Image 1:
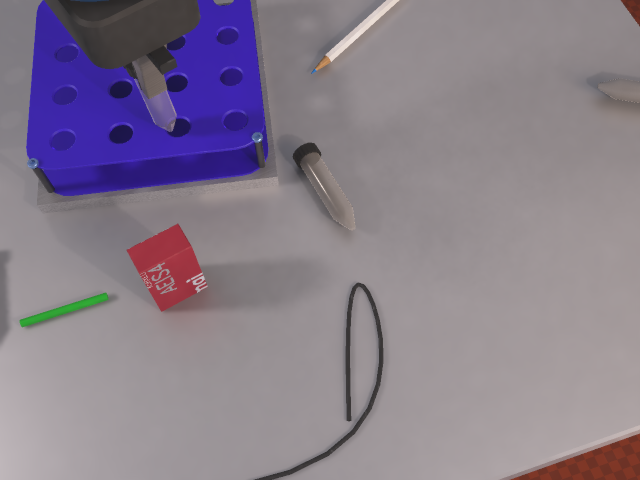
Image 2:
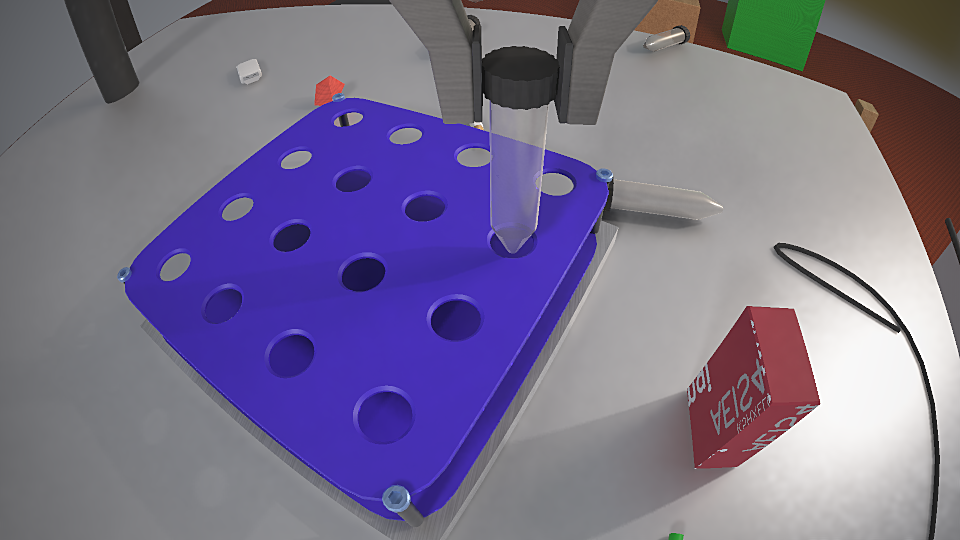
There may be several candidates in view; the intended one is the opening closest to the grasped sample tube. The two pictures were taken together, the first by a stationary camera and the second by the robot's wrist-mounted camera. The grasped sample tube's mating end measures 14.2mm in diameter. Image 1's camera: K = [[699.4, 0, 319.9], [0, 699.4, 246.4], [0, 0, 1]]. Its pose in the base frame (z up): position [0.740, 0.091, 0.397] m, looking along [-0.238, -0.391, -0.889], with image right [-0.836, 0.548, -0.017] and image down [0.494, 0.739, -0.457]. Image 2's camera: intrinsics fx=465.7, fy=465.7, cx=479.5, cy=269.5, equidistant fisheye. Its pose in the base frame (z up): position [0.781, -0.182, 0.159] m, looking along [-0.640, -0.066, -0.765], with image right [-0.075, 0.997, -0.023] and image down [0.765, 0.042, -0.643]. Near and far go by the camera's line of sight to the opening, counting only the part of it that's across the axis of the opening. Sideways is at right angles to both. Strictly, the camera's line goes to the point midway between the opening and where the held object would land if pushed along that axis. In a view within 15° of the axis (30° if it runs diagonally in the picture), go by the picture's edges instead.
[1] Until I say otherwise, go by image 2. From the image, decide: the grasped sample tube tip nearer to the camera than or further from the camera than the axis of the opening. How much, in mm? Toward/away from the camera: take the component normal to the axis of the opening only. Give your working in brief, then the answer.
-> Image 2: tip at (512, 249), opening at (512, 239)
Image 1: tip at (170, 129), opening at (178, 126)
Let g be the gap along the axis, d the offset away from image 2's camera, and s the offset to the right in image 2
s ≈ 0.2 mm
In image 2 it looks -3.0 mm out along the axis: 0.69 g + 0.72 d = -3.0
In image 1 it looks -5.1 mm across the axis (right is positive): 0.97 d + 0.23 s = -5.1
Solving: g = 1.2 mm, d = -5.3 mm
=> Nearer, 5.3 mm
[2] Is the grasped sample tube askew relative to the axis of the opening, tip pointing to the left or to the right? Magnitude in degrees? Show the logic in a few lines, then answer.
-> Tip at (512, 249)
50 mm back along its center line: (518, 119)
If it were straight, that would be at (517, 114)
The difference has a component of 1.2 px to the right
At about 4.03 px/mm, that's 1.2 / 4.03 = 0.3 mm
Its upper end leans asin(0.3 / 50) = 0° that way
=> 0 degrees
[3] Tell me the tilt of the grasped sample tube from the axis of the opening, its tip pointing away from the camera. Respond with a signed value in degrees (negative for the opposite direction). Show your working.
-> If it were straight, the grasped sample tube would be seen about 43° from end-on
It's seen about 40° from end-on
Its upper end leans 43 - 40 = 3° nearer to the camera, so its tip points further from the camera
=> 3
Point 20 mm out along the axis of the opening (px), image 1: (171, 105)
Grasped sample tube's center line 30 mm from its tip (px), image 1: (157, 99)
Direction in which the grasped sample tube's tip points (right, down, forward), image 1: [0.06, 0.43, 0.90]
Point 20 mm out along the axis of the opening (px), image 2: (513, 194)
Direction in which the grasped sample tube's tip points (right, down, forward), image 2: [0.02, 0.60, 0.80]
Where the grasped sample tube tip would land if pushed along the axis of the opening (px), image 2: (512, 251)
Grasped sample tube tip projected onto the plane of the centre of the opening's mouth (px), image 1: (170, 130)
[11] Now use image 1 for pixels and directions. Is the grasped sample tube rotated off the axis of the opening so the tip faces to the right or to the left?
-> Right
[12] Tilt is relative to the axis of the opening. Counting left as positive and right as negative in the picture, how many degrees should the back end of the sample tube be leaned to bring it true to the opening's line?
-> -3°
